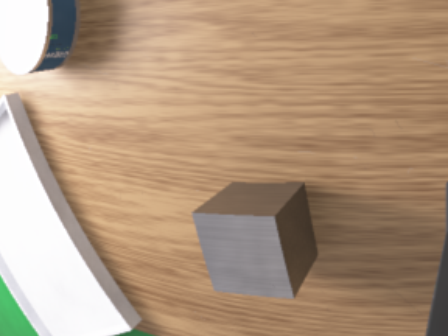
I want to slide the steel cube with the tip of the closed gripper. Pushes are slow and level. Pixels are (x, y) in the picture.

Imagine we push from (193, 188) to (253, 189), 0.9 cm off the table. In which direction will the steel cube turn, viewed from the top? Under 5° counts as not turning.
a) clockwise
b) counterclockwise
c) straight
a
